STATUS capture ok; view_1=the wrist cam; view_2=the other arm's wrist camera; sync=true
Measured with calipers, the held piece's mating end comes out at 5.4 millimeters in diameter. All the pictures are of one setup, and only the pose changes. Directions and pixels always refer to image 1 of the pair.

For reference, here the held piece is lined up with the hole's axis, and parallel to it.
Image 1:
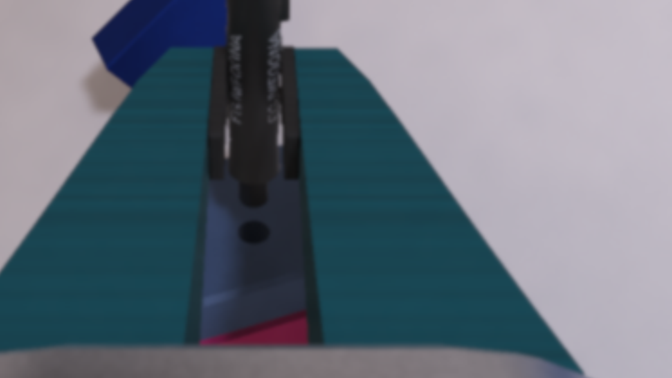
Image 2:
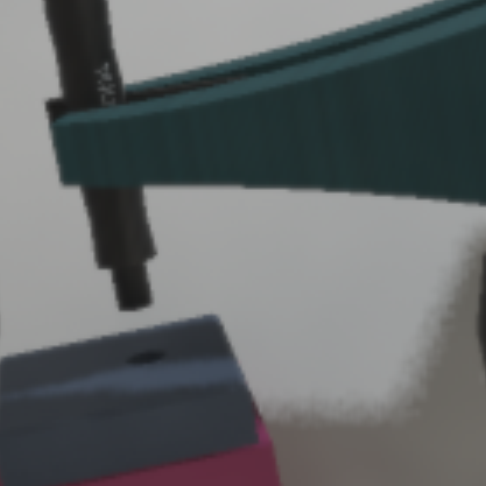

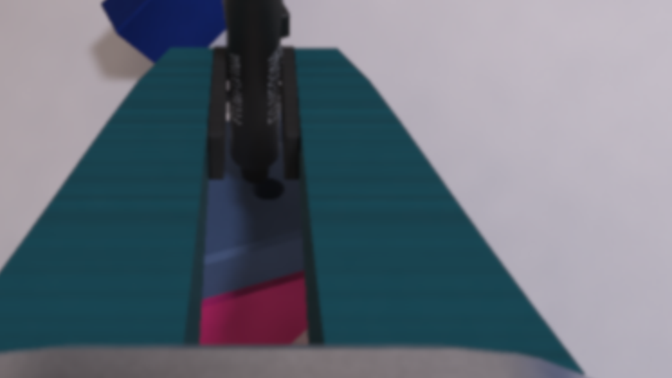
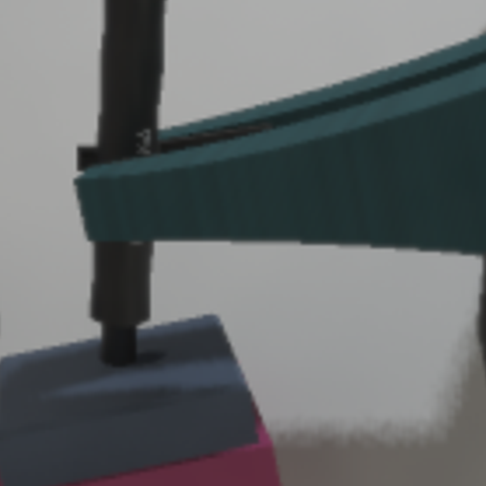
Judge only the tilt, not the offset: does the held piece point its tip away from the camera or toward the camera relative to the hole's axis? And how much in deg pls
Away, 14.5 degrees
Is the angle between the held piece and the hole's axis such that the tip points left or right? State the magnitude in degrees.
Right, 0.3 degrees
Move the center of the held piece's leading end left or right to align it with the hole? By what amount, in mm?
Right, 2.4 mm
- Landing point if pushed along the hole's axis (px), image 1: (255, 175)
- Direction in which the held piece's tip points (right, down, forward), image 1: [0.01, 0.71, 0.71]

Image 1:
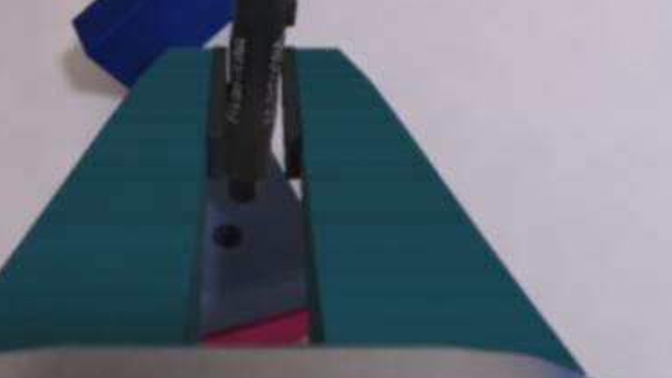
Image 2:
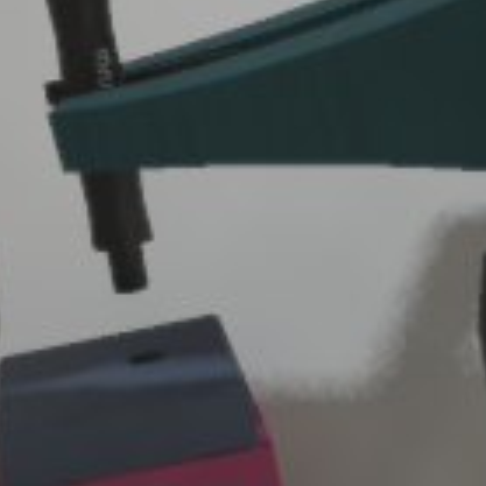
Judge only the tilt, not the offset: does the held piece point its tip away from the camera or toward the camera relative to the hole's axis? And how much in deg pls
Away, 0.4 degrees
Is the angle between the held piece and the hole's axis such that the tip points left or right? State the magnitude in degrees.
Left, 1.1 degrees
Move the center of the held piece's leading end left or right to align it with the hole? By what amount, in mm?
Left, 2.3 mm
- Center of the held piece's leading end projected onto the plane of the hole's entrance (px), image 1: (239, 232)
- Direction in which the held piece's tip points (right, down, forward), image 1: [-0.08, 0.84, 0.54]
